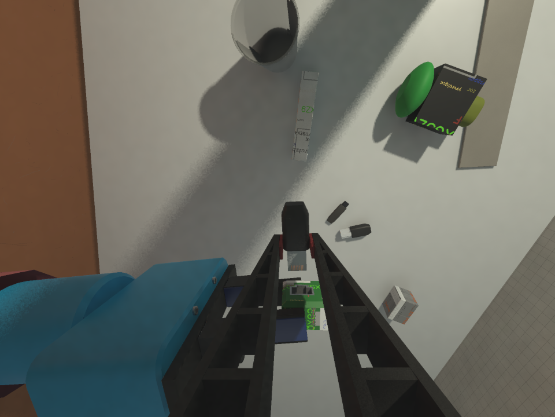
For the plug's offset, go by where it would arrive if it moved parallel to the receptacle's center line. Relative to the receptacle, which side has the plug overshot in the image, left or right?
Left
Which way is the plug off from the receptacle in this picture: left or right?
left
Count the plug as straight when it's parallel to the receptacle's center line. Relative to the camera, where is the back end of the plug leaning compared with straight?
Toward the camera
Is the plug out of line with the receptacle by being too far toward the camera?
No
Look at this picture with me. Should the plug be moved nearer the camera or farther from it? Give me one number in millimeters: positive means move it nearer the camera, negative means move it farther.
+7.4 mm
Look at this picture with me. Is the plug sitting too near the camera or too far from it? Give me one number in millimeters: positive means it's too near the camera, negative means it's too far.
-7.4 mm
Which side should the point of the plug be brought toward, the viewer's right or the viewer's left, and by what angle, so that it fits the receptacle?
The viewer's left, 2.2°
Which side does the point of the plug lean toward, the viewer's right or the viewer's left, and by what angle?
The viewer's right, 2.2°
